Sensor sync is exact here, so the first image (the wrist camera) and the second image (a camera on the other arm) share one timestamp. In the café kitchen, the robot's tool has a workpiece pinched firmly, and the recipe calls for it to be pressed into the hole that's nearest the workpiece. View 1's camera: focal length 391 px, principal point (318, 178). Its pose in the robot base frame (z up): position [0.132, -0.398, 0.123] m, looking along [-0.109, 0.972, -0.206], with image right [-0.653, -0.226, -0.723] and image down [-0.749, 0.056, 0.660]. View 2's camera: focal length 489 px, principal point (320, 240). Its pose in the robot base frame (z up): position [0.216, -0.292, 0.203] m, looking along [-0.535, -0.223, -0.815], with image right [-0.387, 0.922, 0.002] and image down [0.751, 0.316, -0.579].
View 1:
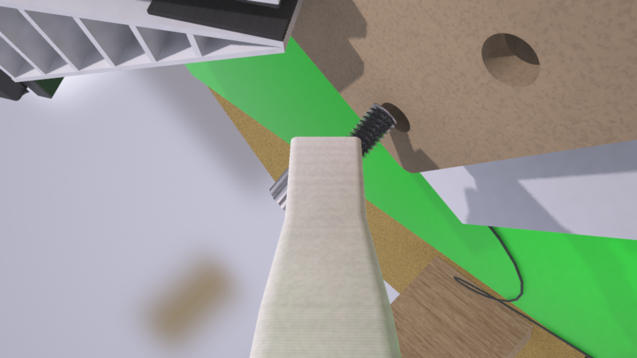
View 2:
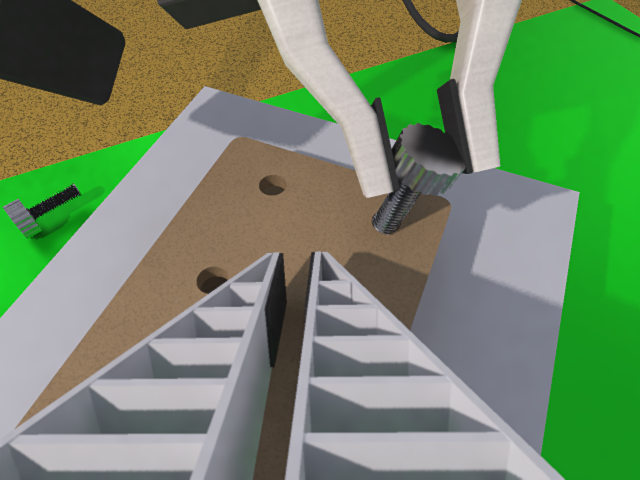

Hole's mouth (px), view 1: (395, 117)
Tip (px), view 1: (385, 112)
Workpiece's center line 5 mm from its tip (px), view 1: (372, 128)
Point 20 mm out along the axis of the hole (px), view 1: (338, 170)
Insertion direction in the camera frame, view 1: [0.72, -0.66, 0.21]
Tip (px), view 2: (383, 225)
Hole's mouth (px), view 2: (386, 221)
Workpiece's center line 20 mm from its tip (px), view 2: (411, 182)
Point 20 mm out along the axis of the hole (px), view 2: (394, 178)
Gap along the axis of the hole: 1.2 mm
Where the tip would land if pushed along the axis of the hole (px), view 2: (383, 227)
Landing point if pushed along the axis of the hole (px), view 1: (389, 109)
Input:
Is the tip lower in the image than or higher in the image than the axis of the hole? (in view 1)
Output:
Higher
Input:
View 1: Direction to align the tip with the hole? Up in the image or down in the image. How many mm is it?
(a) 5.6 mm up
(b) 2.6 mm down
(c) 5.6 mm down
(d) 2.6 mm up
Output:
b
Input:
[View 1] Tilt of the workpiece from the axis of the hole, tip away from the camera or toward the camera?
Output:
Toward
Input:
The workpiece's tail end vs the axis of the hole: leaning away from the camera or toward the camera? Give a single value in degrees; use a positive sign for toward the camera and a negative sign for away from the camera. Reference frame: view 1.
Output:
-16.1
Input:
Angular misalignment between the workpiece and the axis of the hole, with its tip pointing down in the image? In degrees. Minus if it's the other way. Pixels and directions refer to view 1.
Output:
-6.9
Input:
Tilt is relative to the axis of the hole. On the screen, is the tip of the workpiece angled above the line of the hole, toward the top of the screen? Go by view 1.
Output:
Yes
